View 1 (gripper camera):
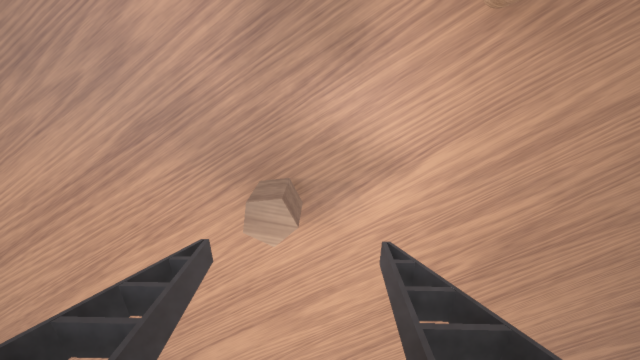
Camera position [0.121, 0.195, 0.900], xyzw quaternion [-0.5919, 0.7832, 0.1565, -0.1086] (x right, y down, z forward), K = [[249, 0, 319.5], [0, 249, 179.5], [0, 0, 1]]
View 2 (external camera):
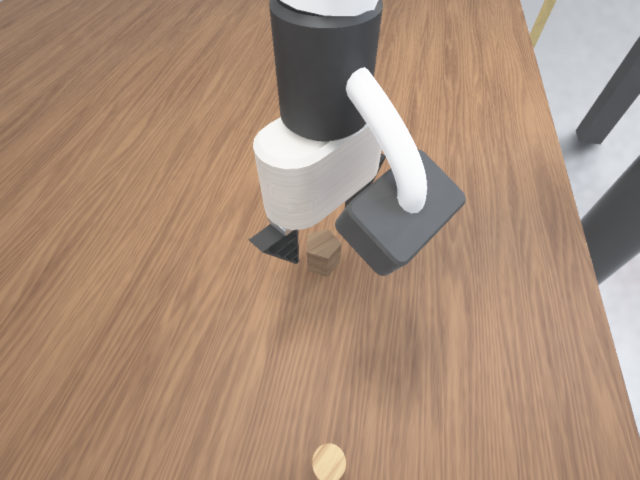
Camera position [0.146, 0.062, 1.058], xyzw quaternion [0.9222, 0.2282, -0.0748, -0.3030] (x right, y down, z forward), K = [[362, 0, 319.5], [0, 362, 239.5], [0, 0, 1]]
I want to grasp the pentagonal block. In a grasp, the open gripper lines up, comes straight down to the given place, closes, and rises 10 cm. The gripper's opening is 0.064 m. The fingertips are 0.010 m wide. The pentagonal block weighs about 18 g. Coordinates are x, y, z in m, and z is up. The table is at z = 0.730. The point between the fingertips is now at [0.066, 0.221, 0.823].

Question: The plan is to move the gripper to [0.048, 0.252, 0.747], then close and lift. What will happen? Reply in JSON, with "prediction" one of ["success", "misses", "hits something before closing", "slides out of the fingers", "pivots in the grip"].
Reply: {"prediction": "success"}
